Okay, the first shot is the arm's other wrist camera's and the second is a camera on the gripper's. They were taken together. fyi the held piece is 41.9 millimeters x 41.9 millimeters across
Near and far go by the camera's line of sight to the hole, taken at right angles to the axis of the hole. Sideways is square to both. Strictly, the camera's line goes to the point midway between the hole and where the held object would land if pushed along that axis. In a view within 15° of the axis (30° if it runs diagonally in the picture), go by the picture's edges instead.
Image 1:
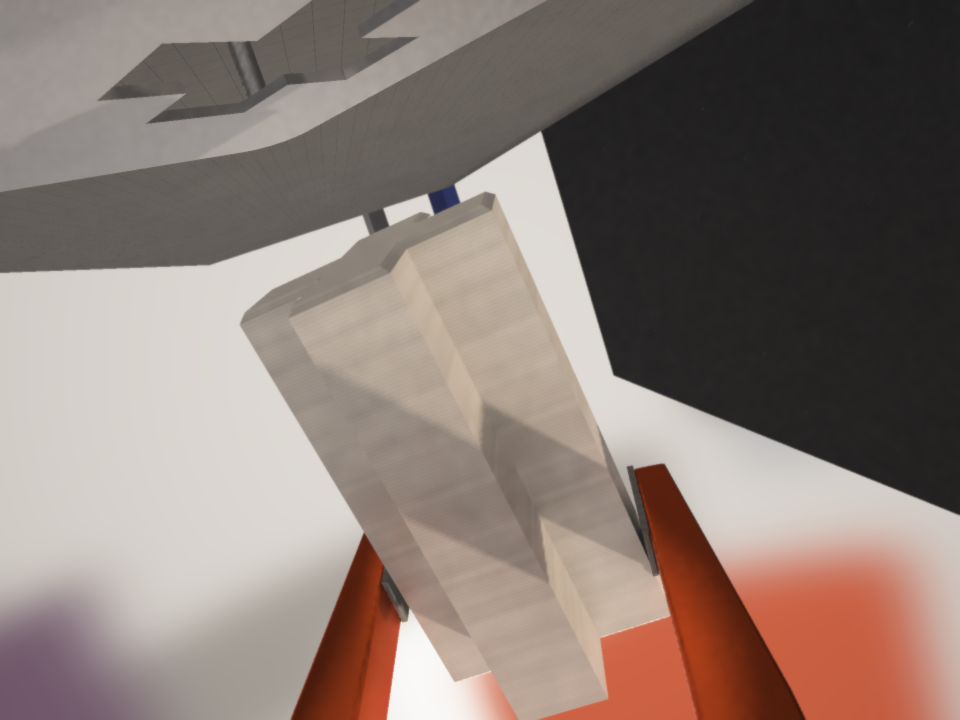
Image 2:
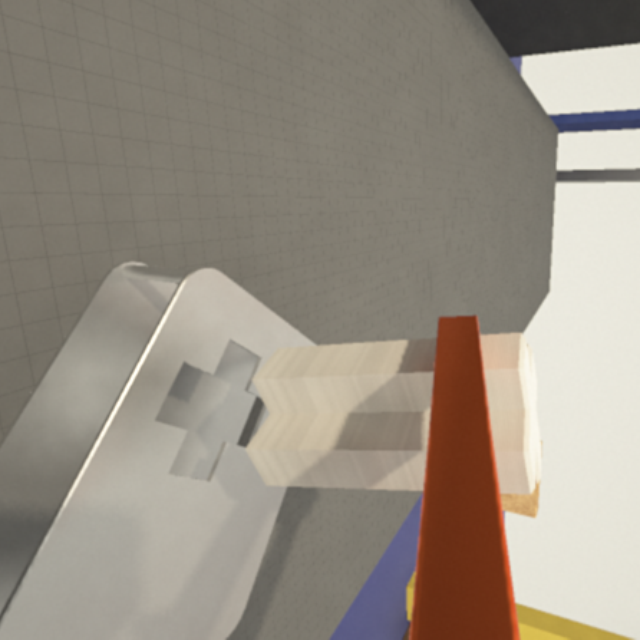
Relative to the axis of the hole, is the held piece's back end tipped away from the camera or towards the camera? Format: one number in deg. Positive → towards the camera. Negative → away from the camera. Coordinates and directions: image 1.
-6.2
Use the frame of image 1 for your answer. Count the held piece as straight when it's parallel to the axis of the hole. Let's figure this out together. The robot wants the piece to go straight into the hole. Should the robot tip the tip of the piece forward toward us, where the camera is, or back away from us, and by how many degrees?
Back away from us, 6.2 degrees.
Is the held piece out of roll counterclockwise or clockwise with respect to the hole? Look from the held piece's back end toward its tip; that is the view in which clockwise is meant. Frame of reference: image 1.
Clockwise
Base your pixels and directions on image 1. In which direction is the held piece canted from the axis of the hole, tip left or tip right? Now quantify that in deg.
7.9 degrees left
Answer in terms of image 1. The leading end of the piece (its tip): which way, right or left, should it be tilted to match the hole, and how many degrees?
Right, 7.9°
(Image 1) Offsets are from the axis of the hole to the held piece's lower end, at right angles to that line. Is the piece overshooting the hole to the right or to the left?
right
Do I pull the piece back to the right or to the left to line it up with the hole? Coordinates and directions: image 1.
left
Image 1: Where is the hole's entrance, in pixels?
[274, 65]
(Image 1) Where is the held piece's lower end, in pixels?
[367, 250]
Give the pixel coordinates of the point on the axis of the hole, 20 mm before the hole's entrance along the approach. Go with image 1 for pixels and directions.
[322, 198]
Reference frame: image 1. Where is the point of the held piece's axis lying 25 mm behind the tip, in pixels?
[437, 386]
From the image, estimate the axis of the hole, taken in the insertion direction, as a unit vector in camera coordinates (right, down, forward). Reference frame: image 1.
[-0.31, -0.93, -0.20]
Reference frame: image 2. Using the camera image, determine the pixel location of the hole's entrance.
[220, 409]
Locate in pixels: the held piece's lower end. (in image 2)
[287, 414]
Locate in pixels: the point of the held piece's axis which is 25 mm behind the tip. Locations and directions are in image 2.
[357, 413]
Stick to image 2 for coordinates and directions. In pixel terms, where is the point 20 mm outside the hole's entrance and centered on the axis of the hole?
[266, 418]
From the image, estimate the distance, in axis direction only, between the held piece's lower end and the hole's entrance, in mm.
29.5
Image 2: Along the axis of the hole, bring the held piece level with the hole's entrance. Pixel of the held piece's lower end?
[217, 400]
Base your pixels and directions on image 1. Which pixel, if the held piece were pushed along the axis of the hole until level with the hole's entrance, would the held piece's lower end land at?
[298, 57]
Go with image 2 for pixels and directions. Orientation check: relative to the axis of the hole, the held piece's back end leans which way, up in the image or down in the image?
Up
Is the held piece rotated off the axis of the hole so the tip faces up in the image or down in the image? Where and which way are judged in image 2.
Down
